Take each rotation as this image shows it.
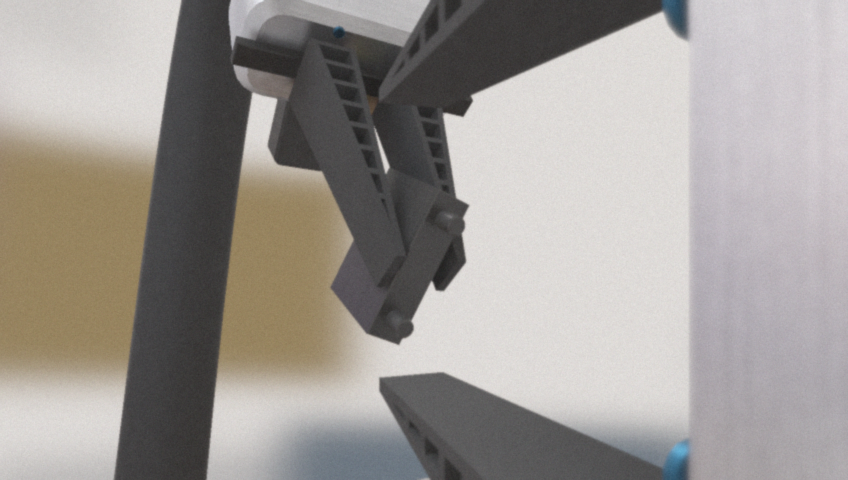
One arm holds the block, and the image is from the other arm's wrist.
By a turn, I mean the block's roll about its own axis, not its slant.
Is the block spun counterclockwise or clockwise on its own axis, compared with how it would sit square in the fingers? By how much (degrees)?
16.2° clockwise
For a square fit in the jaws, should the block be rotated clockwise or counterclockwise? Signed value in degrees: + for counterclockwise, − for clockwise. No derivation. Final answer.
16.2
